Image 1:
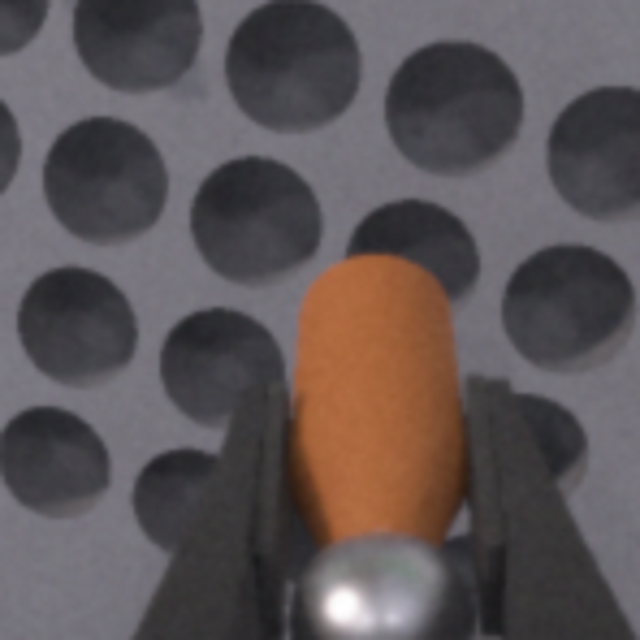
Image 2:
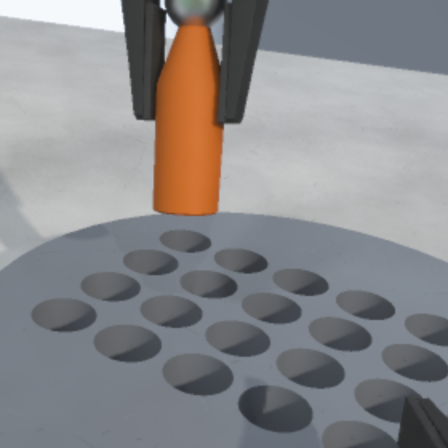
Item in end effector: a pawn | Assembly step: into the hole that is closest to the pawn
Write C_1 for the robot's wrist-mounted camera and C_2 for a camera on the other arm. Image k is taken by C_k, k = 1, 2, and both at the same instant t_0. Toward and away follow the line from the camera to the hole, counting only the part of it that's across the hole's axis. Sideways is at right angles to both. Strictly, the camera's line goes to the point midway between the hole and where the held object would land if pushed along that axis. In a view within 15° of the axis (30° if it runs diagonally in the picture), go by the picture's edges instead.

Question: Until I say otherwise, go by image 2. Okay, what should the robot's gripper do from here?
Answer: Swing the pawn's back end 4° right and 15° closer to the camera, pivoting on its leading end. Shift the pawn 1 mm left and 2 mm farther from the camera. Then push it straight in.
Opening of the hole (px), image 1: (412, 266)
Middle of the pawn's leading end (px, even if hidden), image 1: (375, 320)
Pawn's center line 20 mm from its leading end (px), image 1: (377, 426)
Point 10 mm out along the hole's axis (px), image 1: (404, 286)
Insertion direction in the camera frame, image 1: [0.13, -0.30, 0.95]
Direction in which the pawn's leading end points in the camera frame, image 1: [-0.01, -0.51, 0.86]
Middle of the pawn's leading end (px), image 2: (185, 211)
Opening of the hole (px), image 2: (171, 310)
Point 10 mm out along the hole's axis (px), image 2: (175, 279)
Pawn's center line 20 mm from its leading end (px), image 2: (189, 126)
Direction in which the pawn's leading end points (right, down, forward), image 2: [-0.04, 0.93, 0.37]
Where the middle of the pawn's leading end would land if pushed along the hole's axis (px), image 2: (173, 314)
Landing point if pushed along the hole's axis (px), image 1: (403, 253)
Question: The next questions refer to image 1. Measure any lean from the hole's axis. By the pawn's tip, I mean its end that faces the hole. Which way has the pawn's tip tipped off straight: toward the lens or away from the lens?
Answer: Toward the lens, by 10°.
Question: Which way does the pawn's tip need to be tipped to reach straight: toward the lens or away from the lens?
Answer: Away from the lens, by 10°.
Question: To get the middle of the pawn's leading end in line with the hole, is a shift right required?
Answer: Yes
